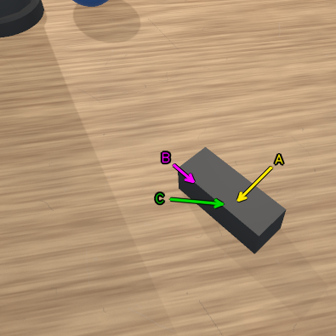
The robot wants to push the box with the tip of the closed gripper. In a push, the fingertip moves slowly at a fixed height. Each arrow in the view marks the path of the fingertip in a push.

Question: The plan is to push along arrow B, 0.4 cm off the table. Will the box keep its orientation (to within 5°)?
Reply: Yes.
